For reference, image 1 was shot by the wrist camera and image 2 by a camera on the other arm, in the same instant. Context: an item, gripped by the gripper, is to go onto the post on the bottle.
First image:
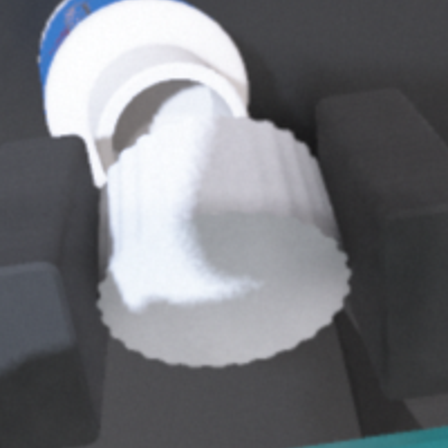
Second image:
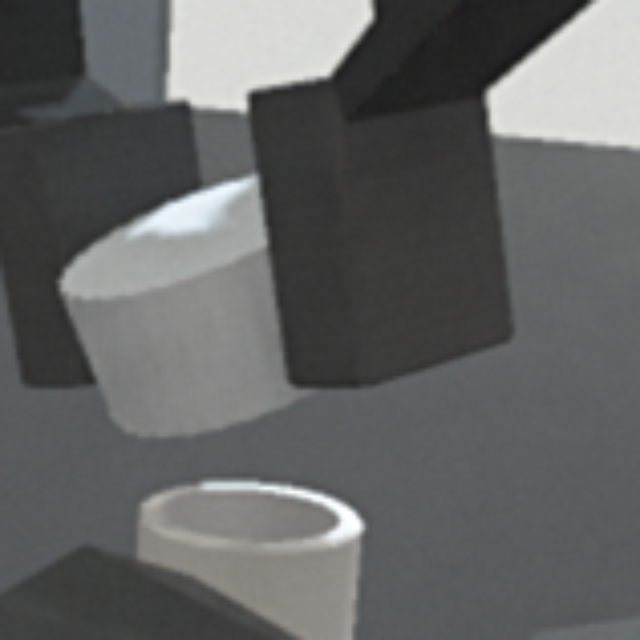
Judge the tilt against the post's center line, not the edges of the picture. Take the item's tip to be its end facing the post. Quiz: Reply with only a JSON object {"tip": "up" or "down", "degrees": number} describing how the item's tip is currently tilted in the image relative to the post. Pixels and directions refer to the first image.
{"tip": "up", "degrees": 23}

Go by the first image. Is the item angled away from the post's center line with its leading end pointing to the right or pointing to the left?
right

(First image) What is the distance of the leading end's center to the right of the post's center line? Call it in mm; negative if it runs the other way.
+1.2

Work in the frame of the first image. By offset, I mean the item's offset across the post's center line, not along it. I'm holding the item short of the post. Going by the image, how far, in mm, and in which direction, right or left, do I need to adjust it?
1.2 mm, left

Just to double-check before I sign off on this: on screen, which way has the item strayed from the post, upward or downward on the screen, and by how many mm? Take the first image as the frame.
Downward, 2.7 mm
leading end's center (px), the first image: (211, 199)
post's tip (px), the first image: (175, 140)
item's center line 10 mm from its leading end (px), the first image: (220, 263)
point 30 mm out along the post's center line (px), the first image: (235, 230)
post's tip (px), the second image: (250, 513)
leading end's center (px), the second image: (246, 368)
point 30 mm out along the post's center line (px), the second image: (270, 221)
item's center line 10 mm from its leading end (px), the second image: (212, 276)
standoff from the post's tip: 15.8 mm
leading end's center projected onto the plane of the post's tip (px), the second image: (236, 520)
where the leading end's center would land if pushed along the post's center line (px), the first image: (183, 156)

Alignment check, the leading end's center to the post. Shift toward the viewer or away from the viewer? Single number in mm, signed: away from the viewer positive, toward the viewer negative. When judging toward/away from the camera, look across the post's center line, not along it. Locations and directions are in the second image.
+2.6

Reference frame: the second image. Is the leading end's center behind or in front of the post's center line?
in front
